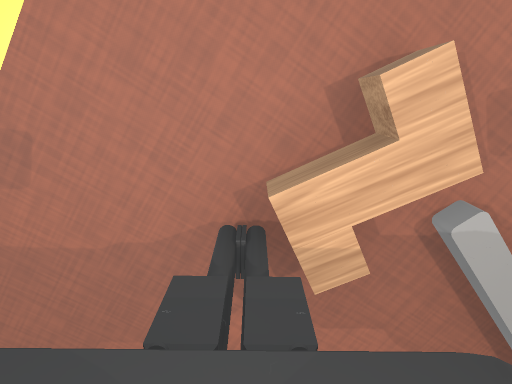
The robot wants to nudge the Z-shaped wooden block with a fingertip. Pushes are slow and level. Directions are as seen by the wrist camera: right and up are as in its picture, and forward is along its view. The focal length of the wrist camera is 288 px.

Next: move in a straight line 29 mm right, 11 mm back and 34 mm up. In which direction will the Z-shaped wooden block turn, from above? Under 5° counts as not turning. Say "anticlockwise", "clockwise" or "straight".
clockwise
